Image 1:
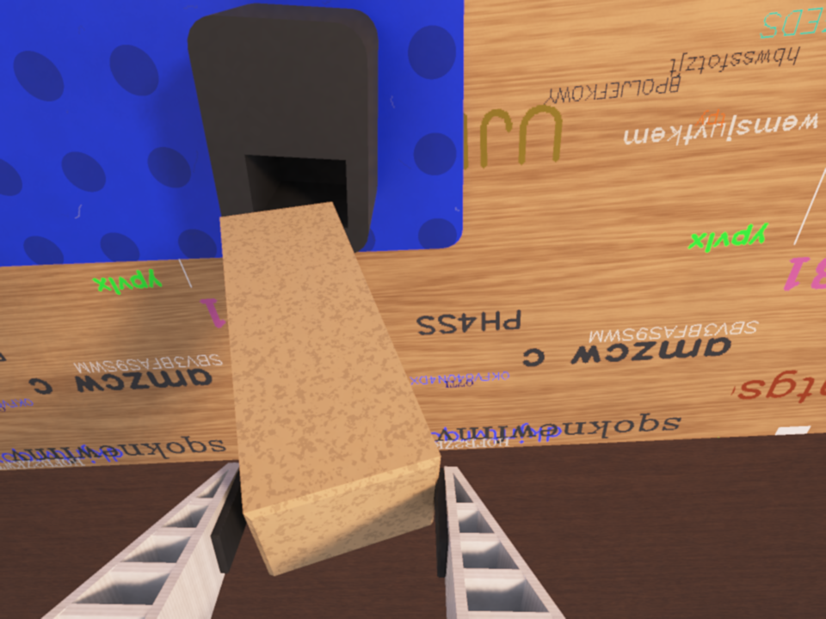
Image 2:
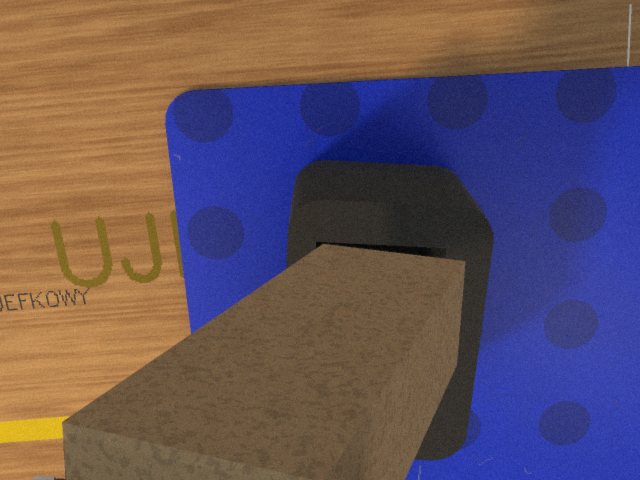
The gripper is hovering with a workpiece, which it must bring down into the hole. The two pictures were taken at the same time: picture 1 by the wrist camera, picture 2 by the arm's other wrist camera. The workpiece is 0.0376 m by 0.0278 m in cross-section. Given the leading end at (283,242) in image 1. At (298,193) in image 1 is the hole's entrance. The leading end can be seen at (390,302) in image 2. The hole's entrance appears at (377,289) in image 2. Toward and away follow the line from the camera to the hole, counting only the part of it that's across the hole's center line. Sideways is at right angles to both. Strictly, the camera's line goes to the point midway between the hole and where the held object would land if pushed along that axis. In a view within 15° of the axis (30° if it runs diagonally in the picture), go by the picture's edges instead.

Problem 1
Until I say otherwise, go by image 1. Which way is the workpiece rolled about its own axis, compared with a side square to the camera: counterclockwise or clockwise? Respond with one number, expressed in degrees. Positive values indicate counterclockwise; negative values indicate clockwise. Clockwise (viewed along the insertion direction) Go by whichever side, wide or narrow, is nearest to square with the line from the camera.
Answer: -3
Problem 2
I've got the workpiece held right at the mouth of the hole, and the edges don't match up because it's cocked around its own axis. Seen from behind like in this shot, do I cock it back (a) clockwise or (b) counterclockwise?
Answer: a
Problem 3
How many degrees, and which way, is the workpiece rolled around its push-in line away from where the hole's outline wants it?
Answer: 2° counterclockwise.
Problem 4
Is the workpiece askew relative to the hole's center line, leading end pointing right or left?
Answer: left
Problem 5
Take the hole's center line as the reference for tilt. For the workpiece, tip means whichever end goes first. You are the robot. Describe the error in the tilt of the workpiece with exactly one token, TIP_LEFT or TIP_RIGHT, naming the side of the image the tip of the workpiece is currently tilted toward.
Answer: TIP_LEFT
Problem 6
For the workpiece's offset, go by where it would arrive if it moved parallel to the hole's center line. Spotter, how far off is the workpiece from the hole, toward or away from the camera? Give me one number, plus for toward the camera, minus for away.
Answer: -7.2 mm
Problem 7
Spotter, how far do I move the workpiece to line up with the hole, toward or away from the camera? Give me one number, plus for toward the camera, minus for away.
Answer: +7.2 mm
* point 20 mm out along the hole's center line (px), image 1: (287,214)
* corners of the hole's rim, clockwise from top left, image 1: (244,154), (345,160), (348,228), (255,223)
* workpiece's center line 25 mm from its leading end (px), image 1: (293,283)
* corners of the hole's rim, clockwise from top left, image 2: (316,241), (446,248), (436,335), (311,329)
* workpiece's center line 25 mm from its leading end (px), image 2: (362,334)
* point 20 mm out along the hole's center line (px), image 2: (382,318)
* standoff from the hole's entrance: 26.2 mm
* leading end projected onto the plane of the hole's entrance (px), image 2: (382,265)
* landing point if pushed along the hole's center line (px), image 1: (298,211)
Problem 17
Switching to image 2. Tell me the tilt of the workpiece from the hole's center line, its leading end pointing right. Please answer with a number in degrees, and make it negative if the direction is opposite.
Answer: 18
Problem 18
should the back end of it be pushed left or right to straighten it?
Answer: right
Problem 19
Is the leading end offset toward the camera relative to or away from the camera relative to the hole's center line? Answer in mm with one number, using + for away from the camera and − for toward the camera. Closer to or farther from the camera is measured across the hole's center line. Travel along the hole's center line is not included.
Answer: -7.3
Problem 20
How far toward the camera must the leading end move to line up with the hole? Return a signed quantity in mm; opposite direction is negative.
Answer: -7.3
